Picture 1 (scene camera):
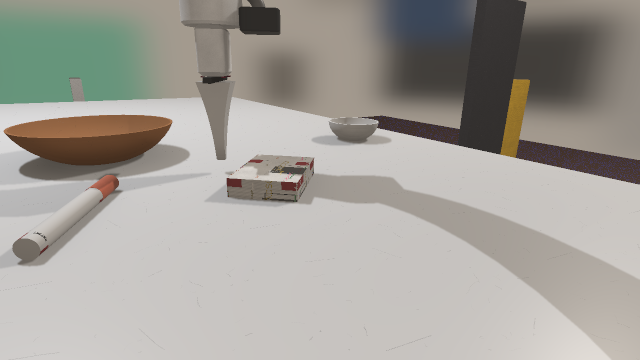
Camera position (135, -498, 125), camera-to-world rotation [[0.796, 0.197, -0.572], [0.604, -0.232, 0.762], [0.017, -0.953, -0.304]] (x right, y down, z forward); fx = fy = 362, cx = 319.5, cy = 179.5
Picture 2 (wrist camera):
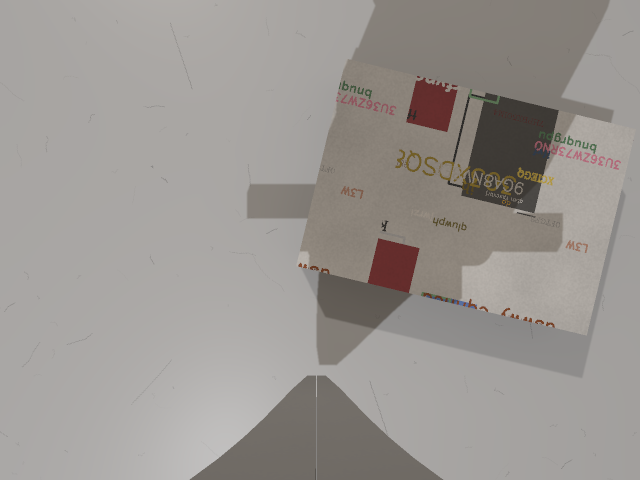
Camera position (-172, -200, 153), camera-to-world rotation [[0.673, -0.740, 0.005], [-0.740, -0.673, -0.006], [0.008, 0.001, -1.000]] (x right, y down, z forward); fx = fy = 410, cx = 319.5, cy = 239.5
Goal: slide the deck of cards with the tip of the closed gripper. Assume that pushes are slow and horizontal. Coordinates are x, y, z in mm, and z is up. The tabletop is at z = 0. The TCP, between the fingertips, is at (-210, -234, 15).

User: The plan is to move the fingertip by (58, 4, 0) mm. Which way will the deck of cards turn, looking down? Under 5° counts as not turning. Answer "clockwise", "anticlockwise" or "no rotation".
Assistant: no rotation
